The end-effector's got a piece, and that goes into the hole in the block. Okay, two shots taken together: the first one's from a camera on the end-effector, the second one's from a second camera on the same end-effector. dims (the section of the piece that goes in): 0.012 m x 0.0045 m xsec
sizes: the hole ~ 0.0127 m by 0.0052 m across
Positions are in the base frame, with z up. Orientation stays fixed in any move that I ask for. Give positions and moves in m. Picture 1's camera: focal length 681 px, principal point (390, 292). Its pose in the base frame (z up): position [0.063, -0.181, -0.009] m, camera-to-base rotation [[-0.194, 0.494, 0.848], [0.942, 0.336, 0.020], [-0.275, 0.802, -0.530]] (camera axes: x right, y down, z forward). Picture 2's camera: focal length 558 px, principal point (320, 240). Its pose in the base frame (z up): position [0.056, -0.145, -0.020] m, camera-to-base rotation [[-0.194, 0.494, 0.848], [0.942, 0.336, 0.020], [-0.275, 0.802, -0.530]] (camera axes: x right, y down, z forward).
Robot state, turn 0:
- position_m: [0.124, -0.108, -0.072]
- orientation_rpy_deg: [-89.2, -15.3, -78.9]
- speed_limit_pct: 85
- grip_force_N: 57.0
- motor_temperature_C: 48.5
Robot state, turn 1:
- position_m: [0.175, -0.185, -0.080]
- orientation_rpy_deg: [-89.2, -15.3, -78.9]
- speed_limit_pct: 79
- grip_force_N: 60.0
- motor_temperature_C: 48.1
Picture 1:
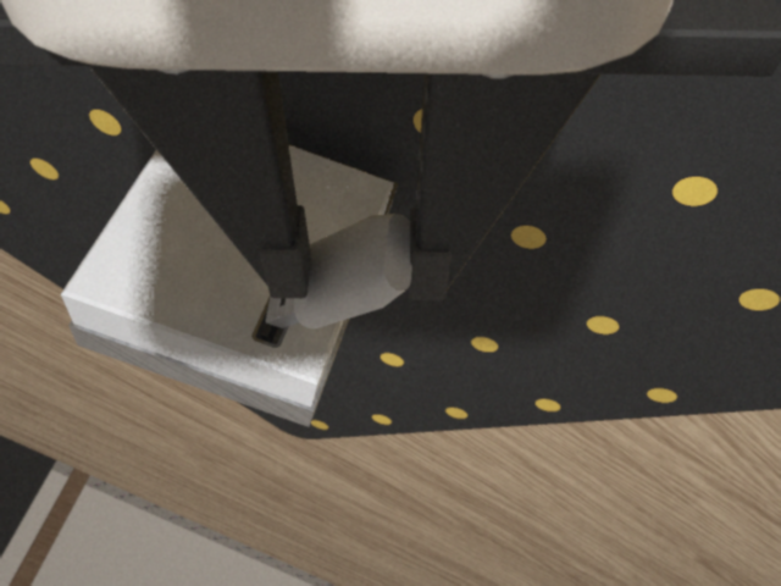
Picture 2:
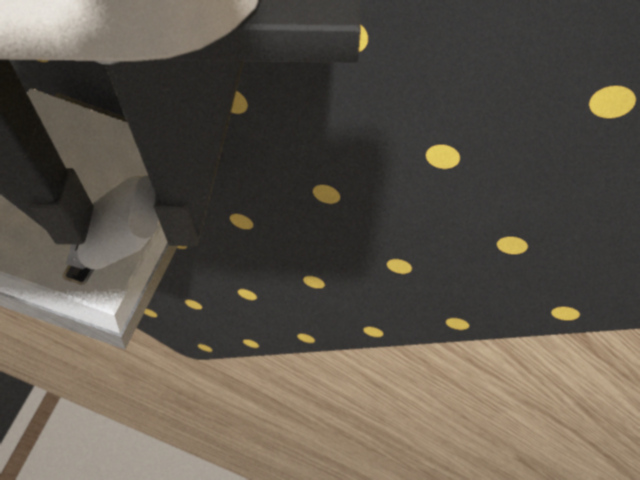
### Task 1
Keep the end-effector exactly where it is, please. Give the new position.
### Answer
[0.175, -0.185, -0.080]
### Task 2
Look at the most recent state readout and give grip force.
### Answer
60.0 N
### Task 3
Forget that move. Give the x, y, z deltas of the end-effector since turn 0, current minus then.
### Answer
[0.051, -0.077, -0.008]
